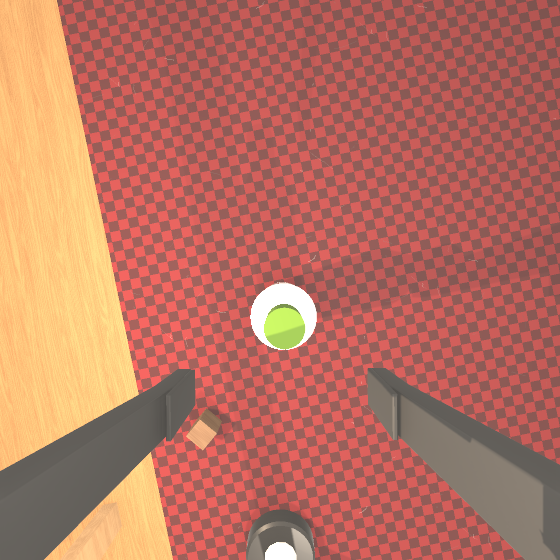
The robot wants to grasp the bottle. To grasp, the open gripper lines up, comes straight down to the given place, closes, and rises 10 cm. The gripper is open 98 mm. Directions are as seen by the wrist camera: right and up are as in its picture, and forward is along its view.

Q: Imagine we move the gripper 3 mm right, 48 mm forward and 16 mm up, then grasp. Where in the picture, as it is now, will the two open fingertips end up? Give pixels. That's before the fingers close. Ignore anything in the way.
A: (220, 339) and (349, 338)

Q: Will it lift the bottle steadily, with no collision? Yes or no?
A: Yes

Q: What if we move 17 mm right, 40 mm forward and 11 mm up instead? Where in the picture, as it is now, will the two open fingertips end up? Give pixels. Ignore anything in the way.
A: (237, 348) and (371, 347)
